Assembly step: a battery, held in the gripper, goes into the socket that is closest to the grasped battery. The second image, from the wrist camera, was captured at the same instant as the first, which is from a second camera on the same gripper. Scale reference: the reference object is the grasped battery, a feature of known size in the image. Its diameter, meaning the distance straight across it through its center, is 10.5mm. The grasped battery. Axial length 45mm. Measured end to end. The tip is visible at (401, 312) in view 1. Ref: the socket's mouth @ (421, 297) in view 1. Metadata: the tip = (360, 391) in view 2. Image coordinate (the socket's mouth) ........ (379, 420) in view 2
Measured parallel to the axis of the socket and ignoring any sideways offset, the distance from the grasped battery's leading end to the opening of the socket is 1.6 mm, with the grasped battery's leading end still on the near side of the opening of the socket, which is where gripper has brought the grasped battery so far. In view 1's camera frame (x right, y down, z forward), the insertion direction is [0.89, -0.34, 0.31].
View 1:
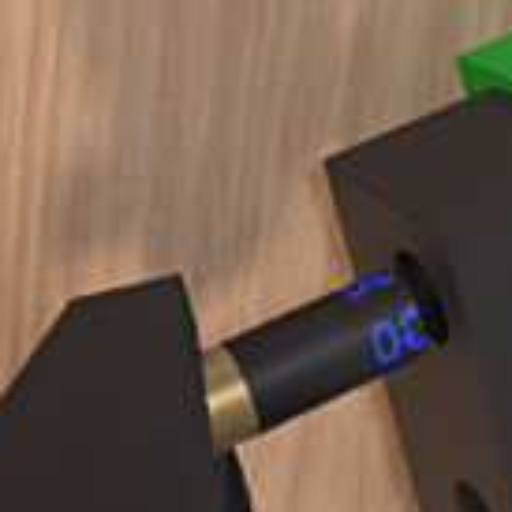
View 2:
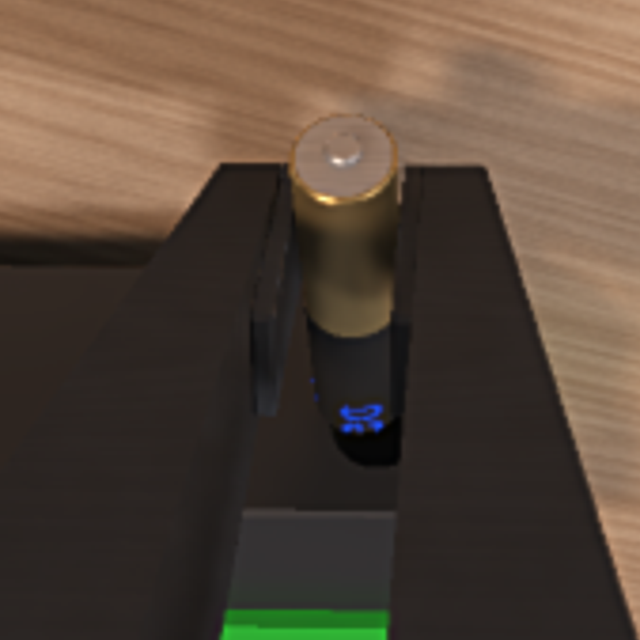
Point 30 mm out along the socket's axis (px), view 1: (169, 415)
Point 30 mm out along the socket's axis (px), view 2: (370, 271)
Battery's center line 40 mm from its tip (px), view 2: (345, 179)
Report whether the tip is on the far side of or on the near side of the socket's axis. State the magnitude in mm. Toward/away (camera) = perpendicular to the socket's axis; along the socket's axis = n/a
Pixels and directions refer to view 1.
Far side, 3.5 mm
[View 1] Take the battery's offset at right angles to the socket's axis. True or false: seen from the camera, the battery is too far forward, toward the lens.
False
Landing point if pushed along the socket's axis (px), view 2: (361, 398)
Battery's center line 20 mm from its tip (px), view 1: (238, 389)
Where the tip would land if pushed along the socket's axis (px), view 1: (414, 307)
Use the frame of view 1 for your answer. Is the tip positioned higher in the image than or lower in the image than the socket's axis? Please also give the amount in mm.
Lower, 0.6 mm
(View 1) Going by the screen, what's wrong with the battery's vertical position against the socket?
It's low
